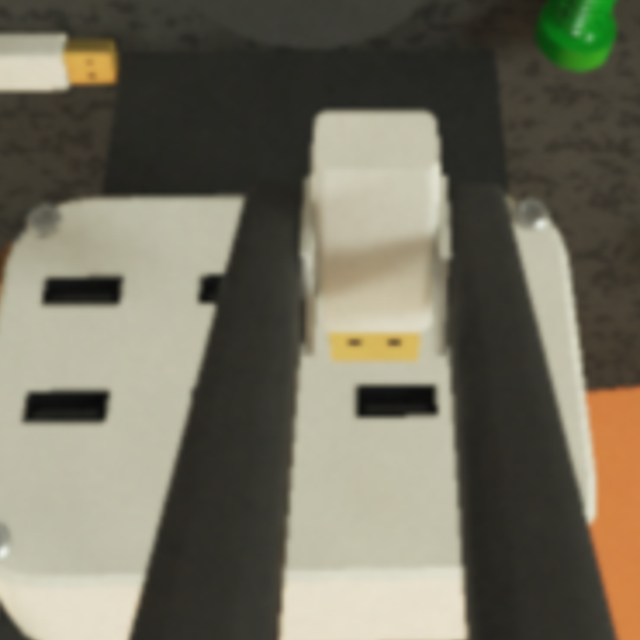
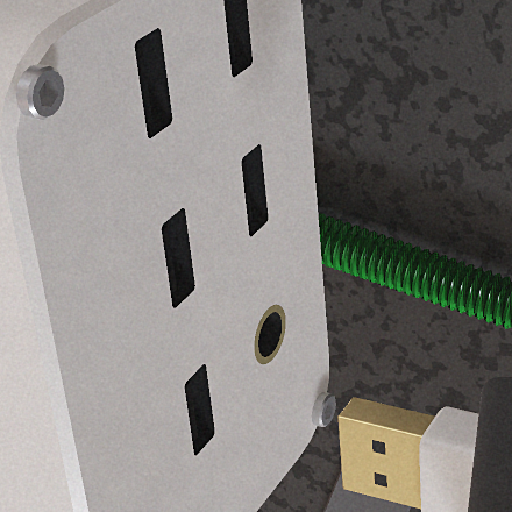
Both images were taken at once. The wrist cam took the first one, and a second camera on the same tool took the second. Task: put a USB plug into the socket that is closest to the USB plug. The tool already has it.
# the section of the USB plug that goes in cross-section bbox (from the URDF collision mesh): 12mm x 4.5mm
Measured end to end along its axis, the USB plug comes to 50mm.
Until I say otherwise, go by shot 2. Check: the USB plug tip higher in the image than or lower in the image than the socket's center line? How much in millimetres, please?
Higher, 0.7 mm
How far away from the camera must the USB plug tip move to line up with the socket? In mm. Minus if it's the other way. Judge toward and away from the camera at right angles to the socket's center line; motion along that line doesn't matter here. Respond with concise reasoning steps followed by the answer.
Shot 2: tip at [347, 442], socket at [200, 410]
Shot 1: tip at [374, 346], socket at [396, 400]
Let g be the gap along the axis, d the offset away from shot 2's camera, and s the offset downward in shot 2
s ≈ -0.7 mm
In shot 2 it looks 19.1 mm out along the axis: 0.88 g + 0.48 d = 19.1
In shot 1 it looks -3.3 mm across the axis (right is positive): 0.64 d + 0.77 s = -3.3
Solving: g = 24.1 mm, d = -4.3 mm
Answer: 4.3
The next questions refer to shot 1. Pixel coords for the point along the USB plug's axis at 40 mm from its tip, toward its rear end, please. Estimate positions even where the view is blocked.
[375, 188]
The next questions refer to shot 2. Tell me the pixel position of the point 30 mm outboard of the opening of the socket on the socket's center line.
[398, 461]
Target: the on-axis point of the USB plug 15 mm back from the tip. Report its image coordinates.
[454, 469]
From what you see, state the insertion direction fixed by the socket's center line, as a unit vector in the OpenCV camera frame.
[-0.94, -0.18, 0.28]
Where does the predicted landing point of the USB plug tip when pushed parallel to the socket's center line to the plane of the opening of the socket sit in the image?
[186, 401]
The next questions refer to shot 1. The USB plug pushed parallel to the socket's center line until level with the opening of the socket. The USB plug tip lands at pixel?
[372, 418]
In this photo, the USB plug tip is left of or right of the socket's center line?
Left
